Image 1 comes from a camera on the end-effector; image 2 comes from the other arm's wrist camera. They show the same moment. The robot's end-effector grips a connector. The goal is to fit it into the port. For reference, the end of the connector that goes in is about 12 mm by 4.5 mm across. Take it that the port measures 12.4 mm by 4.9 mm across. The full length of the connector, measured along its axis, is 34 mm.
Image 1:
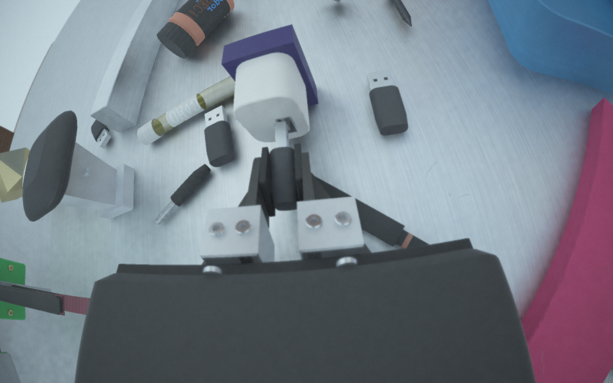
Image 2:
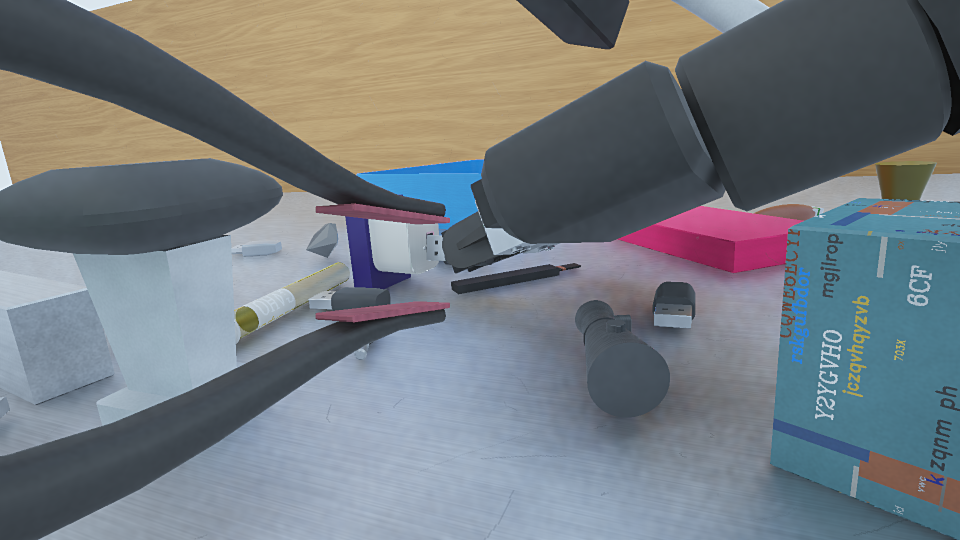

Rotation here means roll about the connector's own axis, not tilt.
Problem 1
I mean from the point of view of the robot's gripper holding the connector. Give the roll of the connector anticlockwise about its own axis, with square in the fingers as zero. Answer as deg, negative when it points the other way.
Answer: 0.0
